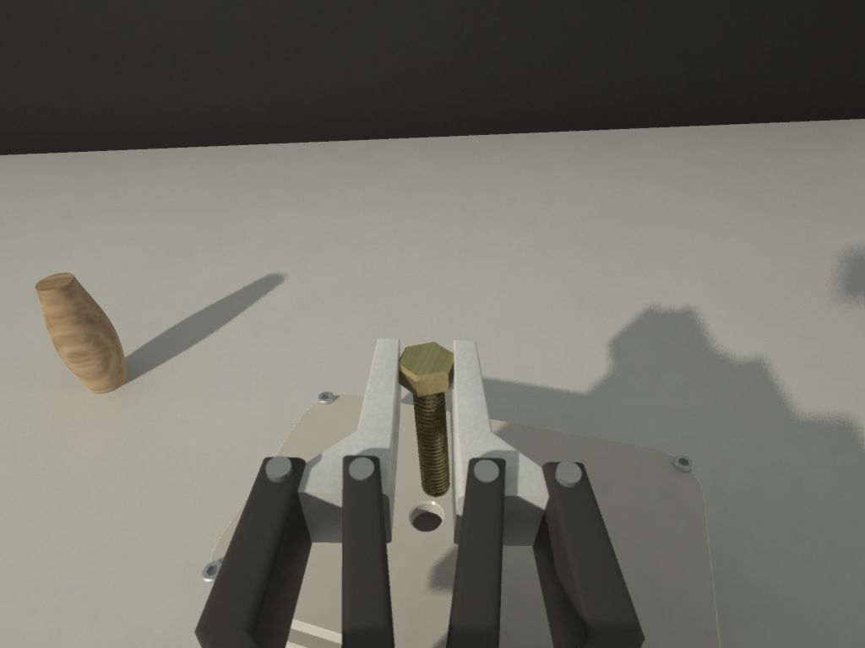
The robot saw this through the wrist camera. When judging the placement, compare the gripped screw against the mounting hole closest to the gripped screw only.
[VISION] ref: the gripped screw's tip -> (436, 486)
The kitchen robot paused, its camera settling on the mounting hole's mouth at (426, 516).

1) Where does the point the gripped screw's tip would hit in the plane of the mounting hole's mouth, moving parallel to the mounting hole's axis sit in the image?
(438, 519)

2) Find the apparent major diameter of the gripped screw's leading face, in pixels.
28 px

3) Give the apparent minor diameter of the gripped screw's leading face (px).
23 px

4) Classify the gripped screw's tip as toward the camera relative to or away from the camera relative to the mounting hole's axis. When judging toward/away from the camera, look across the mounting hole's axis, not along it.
toward

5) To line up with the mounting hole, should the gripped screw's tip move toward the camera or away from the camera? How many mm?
away, 1.4 mm

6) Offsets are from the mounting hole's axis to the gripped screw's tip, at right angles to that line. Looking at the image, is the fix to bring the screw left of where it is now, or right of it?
The fix is to bring it left.

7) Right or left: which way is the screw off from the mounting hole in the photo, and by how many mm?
Right, 3.4 mm

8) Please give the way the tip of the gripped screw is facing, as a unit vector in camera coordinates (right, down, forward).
[0.05, 0.81, 0.59]

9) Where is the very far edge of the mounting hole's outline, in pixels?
(425, 502)

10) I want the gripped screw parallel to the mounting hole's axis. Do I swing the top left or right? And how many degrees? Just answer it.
0°

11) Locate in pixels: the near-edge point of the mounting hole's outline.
(427, 530)

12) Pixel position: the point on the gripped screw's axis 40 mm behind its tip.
(427, 378)

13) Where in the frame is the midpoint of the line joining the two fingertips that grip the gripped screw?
(426, 368)

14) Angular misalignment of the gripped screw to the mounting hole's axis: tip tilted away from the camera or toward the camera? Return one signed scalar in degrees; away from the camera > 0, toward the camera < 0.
0

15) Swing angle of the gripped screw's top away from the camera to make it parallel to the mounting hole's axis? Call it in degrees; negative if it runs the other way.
0
